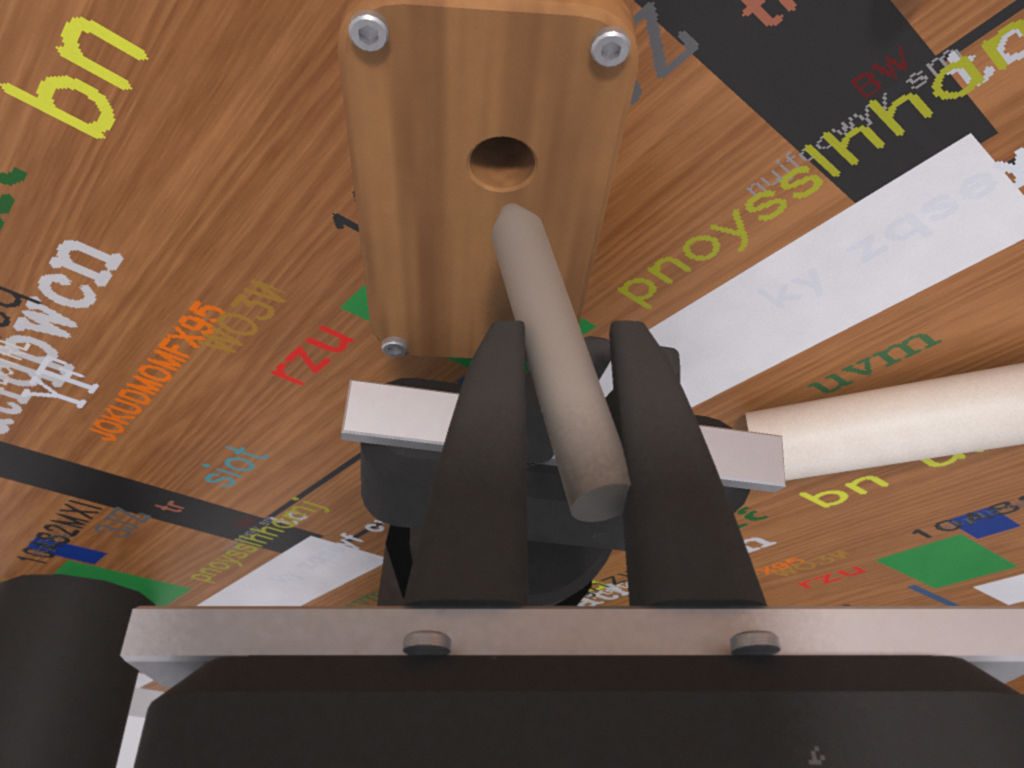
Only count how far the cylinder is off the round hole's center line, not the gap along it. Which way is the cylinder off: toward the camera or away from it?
Away from the camera, 0.9 mm.

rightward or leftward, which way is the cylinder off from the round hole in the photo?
rightward

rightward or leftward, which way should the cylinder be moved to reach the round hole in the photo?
leftward

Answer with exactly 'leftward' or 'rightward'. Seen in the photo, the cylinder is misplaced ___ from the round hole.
rightward

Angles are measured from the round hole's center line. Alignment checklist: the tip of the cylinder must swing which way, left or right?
right

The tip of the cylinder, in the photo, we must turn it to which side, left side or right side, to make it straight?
right

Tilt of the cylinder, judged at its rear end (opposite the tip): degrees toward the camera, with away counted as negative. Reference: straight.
5.1°
